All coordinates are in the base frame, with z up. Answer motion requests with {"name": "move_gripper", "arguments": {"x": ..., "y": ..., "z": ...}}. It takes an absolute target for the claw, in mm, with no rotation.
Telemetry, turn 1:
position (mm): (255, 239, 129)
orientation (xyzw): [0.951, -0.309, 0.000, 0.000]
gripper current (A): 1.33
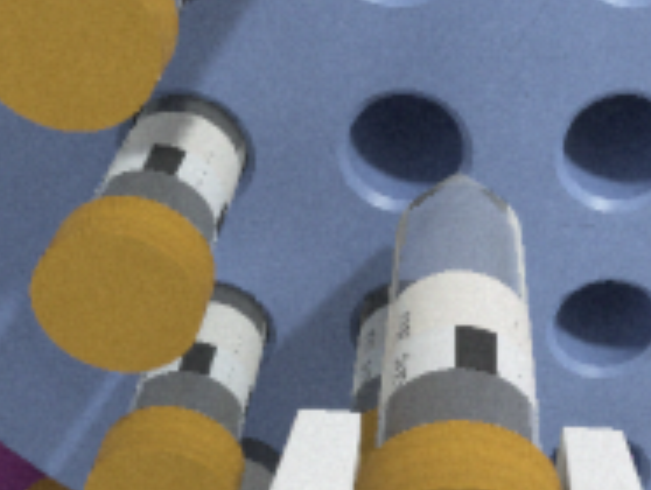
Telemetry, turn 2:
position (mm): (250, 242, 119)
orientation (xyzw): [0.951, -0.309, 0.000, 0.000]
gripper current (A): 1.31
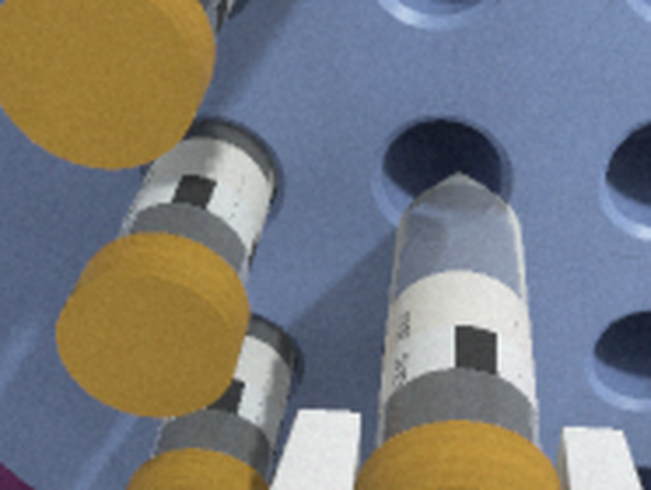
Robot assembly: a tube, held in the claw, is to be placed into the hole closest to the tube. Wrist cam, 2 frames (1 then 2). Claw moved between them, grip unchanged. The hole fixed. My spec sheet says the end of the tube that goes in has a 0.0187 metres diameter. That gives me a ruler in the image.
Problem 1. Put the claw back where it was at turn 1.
{"name": "move_gripper", "arguments": {"x": 255, "y": 239, "z": 129}}

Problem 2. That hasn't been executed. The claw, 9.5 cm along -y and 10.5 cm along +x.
{"name": "move_gripper", "arguments": {"x": 355, "y": 147, "z": 119}}

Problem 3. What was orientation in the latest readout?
[0.951, -0.309, 0.000, 0.000]
